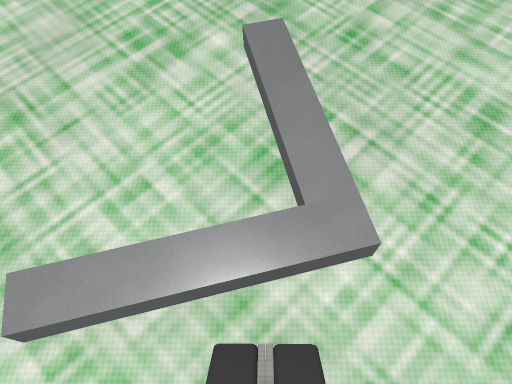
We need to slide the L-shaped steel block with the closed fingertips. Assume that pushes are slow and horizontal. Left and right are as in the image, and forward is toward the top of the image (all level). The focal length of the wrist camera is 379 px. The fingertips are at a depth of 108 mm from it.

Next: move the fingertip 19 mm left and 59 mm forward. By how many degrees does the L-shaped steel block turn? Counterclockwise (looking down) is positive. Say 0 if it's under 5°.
-17

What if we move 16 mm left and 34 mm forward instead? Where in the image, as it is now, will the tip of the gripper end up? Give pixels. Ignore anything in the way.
(215, 255)
